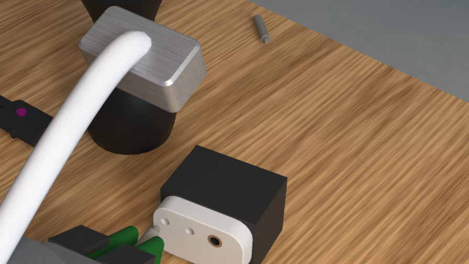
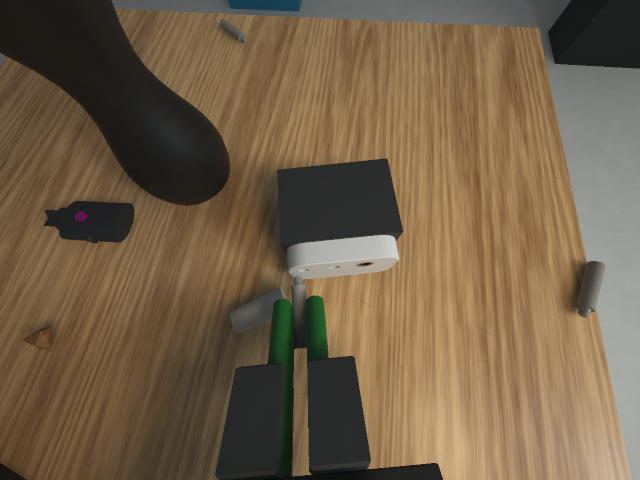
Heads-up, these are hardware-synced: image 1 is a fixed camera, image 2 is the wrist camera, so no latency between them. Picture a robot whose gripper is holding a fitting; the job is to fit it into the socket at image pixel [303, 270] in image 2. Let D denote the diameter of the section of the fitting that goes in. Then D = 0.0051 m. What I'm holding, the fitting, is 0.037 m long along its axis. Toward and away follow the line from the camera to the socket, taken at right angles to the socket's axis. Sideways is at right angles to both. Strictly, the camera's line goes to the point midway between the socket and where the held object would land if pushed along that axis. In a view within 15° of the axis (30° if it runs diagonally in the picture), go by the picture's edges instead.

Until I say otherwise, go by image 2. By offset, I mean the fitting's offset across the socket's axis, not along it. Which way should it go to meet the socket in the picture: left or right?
Right
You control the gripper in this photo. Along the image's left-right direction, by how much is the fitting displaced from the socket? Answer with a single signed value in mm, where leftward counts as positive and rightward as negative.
+3.7 mm
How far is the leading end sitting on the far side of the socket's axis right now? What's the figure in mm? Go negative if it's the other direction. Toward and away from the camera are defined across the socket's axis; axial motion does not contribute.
6.3
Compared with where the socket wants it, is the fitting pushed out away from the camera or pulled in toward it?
Pushed out
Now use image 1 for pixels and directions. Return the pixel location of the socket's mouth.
(165, 221)
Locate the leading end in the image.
(157, 227)
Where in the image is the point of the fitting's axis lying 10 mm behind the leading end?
(148, 238)
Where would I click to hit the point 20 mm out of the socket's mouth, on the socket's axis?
(147, 243)
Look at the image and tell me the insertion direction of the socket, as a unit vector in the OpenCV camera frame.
[0.45, -0.57, 0.69]
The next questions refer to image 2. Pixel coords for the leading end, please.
(297, 277)
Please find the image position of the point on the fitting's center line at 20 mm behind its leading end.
(300, 313)
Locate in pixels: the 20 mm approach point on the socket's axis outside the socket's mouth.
(306, 307)
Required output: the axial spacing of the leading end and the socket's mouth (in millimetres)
2.1
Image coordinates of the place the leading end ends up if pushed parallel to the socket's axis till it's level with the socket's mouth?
(297, 273)
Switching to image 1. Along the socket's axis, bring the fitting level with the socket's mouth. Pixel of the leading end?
(159, 225)
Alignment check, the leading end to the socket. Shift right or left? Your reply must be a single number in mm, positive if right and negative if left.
1.3
